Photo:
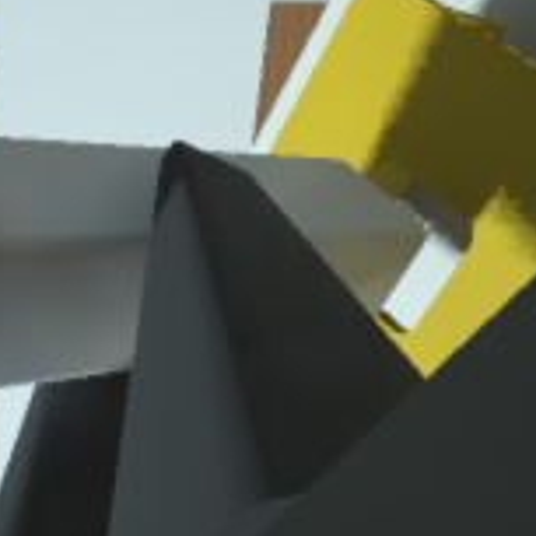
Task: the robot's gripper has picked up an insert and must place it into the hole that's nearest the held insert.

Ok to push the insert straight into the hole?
Yes. It's lined up and straight, so guide it straight in.

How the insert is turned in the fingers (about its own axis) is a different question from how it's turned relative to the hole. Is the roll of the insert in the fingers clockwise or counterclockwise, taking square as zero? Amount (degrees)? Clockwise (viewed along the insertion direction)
9° counterclockwise
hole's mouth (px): (391, 245)
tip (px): (348, 246)
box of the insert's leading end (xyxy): [275, 153, 432, 340]
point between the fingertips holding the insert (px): (151, 241)
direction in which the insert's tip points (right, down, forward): [0.73, -0.04, 0.68]
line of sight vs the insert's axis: 35°
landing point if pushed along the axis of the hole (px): (392, 244)
